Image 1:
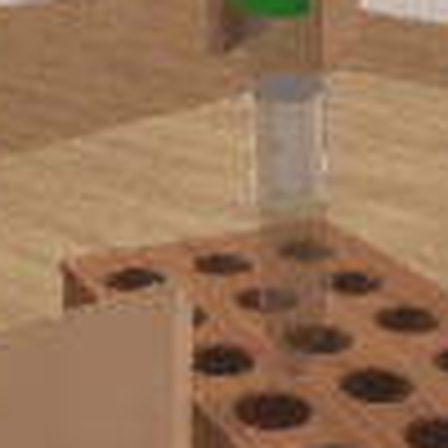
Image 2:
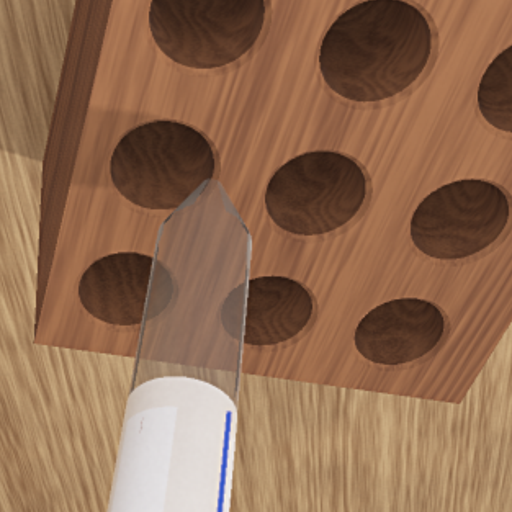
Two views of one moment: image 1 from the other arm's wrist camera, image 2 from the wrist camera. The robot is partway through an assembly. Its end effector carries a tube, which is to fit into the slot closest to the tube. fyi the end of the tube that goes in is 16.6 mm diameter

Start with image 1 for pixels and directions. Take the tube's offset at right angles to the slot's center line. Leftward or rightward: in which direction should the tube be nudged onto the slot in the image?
Leftward
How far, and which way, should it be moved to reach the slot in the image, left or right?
6 mm left
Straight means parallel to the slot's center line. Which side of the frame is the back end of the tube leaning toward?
Left
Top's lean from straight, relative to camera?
11.0° toward the camera.
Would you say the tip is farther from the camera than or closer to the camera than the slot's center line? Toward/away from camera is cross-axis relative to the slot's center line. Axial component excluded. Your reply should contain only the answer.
Farther
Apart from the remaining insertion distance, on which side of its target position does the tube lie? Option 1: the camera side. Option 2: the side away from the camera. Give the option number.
2
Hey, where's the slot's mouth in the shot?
[272, 408]
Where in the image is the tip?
[296, 371]
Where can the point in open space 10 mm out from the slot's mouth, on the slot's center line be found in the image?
[274, 373]
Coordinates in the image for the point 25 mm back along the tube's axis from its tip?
[294, 290]
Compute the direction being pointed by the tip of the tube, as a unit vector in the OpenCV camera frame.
[0.06, 0.89, 0.45]
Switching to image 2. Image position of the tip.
[211, 187]
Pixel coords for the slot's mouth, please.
[162, 170]
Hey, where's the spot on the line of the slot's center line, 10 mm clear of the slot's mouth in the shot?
[165, 200]
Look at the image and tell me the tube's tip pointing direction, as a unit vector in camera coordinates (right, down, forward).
[0.12, -0.73, 0.67]
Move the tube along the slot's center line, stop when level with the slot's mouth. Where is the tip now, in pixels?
[207, 165]
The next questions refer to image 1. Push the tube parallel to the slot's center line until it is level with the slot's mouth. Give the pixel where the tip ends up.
[295, 397]
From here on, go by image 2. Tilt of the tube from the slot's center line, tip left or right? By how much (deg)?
10.8° right
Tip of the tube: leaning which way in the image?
Right
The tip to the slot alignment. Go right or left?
Left
